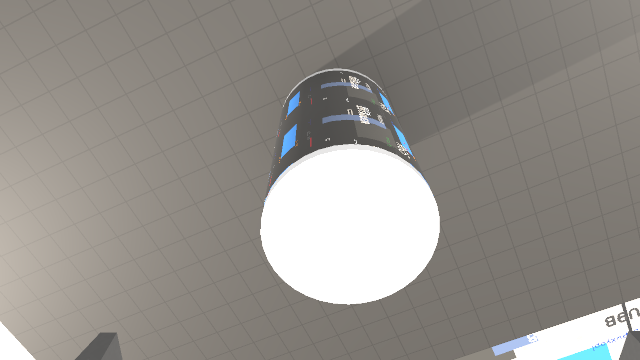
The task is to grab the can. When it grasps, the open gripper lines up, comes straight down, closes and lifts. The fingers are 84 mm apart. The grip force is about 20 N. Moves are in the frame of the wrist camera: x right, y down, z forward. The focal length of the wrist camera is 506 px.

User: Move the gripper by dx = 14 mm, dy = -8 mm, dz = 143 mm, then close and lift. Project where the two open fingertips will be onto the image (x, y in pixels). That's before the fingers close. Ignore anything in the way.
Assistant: (277, 225) and (464, 225)

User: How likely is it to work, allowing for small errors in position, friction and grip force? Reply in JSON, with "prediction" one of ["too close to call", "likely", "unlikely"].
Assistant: {"prediction": "too close to call"}

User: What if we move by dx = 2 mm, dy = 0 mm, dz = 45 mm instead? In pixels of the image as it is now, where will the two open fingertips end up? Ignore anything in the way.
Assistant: (198, 292) and (524, 291)

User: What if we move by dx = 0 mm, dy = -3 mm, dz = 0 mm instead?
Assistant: (121, 333) and (621, 331)
